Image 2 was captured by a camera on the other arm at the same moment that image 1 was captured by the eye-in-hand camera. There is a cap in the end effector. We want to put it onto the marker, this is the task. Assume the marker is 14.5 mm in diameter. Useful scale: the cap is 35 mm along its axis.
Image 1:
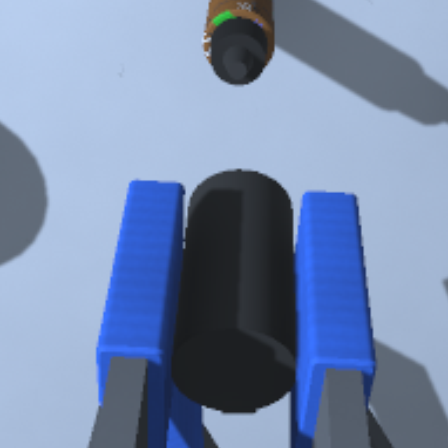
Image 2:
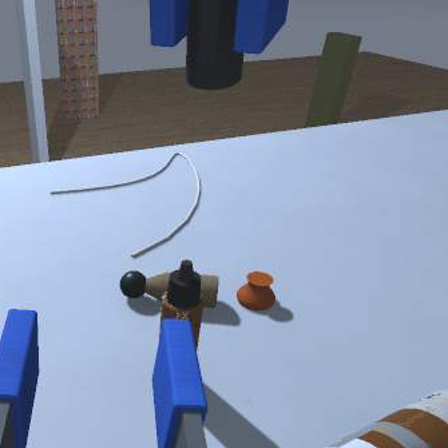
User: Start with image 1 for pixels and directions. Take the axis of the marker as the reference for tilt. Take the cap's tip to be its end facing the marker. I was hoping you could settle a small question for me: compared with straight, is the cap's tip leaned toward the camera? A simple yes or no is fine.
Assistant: Yes
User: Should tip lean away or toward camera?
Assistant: away
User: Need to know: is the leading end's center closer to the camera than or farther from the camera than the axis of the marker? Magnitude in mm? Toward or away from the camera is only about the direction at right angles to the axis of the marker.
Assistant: 1.0 mm closer
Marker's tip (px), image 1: (237, 70)
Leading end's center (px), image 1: (240, 209)
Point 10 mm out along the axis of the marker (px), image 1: (236, 86)
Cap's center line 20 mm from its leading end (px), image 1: (236, 295)
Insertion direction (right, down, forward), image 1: [0.00, -0.47, 0.88]
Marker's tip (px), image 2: (186, 262)
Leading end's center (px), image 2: (213, 78)
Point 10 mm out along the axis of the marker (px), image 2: (189, 240)
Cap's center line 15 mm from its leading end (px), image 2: (216, 25)
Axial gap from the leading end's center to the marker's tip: 67.8 mm
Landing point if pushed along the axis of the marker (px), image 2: (192, 262)
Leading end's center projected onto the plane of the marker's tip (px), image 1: (245, 66)
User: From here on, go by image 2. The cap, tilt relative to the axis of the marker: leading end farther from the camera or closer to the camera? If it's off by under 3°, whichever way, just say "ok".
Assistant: Farther
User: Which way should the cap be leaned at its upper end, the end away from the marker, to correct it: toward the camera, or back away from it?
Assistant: Back away from it
